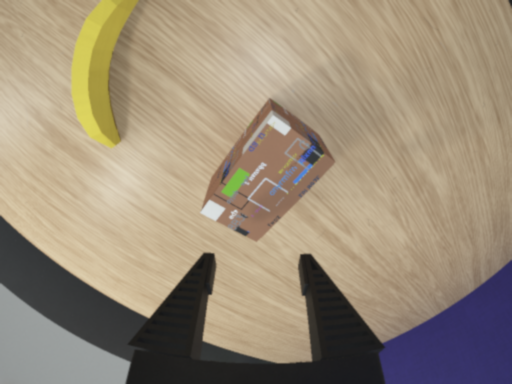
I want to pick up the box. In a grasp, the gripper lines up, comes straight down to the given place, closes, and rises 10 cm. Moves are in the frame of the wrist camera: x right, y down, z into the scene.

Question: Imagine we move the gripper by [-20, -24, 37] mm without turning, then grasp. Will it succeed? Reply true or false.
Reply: false

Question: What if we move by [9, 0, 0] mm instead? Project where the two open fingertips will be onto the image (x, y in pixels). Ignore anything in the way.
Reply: [229, 259] and [312, 259]

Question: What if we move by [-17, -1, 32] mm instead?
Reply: [201, 246] and [270, 248]

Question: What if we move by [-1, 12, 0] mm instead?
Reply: [214, 275] and [296, 276]

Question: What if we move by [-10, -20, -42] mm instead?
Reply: [179, 242] and [293, 244]

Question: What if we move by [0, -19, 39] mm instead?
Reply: [223, 222] and [290, 223]

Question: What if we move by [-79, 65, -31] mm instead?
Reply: [105, 348] and [175, 364]

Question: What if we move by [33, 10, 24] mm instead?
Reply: [265, 263] and [334, 261]

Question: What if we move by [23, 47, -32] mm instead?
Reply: [250, 349] and [340, 344]
